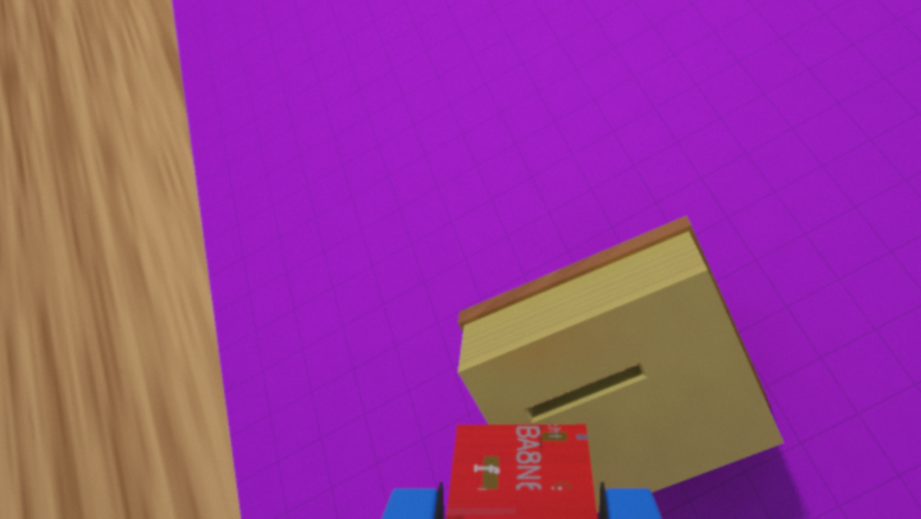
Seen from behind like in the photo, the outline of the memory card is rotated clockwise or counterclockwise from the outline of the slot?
clockwise
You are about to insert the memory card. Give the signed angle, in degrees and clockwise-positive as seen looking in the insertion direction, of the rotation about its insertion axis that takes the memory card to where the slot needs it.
-25°
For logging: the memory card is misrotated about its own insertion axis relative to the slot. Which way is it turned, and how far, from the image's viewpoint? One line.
clockwise 25 degrees
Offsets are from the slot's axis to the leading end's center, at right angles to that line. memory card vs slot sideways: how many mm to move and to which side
13 mm, right
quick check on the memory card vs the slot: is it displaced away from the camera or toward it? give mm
toward the camera, 2 mm
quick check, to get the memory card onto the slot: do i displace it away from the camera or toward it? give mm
away from the camera, 2 mm
